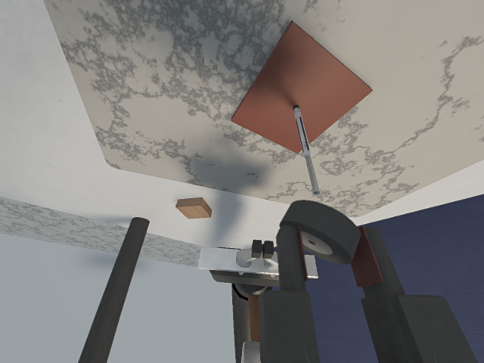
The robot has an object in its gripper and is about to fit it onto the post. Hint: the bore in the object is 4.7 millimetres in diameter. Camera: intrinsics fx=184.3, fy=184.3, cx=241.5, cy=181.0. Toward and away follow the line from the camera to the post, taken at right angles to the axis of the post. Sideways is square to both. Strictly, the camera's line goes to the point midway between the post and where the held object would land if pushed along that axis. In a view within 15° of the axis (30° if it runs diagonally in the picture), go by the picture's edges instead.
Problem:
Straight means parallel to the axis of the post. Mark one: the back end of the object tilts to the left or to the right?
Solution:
left

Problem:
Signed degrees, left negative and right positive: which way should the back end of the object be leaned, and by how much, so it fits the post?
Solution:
+32°
